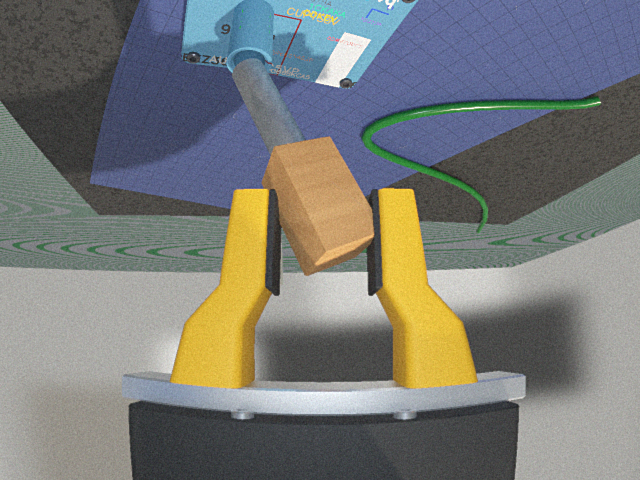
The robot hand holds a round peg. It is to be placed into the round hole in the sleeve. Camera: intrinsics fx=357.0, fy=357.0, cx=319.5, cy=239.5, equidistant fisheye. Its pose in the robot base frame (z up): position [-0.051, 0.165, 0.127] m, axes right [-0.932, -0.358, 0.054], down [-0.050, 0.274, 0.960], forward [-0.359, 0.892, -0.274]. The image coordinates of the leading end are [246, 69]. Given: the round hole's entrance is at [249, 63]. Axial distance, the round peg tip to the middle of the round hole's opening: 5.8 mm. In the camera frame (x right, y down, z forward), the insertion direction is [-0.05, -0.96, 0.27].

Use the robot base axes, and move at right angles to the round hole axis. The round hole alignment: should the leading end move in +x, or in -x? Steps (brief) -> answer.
Move right ≈ 0.6 mm, along [-0.99, -0.15, 0.00]
Move away from the camera ≈ 3.2 mm, along [-0.15, 0.99, 0.00]
x: 0.6 × -0.99 + 3.2 × -0.15 = -1.1 mm
Final answer: -x

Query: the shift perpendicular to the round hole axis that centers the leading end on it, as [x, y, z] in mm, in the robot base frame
[-1.1, 3.1, 0.0]

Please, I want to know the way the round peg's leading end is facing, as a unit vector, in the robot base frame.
[0.36, 0.14, -0.92]

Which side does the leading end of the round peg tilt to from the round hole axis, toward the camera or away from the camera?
Away

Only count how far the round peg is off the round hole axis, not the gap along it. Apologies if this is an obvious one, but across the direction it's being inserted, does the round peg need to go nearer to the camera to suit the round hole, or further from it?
further

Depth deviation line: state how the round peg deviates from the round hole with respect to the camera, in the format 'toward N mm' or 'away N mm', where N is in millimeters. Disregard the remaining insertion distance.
toward 3.2 mm

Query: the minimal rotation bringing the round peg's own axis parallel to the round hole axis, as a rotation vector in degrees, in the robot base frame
[-8, 21, 0]

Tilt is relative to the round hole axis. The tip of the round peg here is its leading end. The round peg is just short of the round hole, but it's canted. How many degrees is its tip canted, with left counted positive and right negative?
+22°

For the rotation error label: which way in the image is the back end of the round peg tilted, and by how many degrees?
Right, 22°
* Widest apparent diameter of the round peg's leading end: 26 px
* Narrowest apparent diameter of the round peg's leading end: 17 px
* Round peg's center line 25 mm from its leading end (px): [276, 124]
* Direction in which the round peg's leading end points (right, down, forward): [-0.43, -0.87, 0.25]
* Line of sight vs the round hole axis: 46°
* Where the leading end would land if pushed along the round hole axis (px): [247, 56]
